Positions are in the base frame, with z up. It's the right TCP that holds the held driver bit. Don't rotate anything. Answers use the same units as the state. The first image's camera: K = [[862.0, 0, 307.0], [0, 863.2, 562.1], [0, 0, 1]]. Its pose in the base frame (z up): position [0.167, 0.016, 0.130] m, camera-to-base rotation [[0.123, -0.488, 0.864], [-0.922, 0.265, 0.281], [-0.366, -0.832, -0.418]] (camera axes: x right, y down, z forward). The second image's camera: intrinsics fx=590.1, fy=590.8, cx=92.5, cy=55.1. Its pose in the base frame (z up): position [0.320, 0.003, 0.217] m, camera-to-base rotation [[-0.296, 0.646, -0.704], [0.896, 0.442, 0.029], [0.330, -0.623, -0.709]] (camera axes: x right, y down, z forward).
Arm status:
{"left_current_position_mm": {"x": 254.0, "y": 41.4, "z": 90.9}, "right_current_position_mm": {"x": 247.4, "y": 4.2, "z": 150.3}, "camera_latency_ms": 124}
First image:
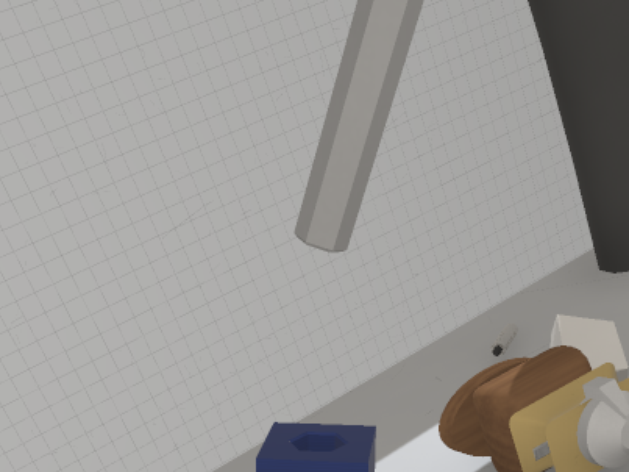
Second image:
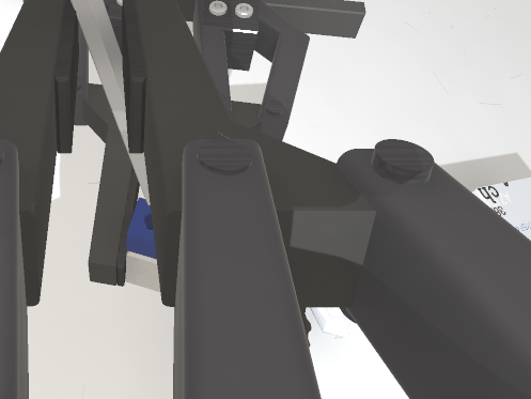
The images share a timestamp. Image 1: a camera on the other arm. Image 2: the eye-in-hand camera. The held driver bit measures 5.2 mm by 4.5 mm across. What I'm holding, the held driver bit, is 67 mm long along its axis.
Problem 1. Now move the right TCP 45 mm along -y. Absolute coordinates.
{"x": 247.4, "y": -40.8, "z": 150.3}
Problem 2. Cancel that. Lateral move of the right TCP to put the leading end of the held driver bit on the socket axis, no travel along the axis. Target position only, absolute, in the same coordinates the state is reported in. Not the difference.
{"x": 241.7, "y": 3.9, "z": 150.2}
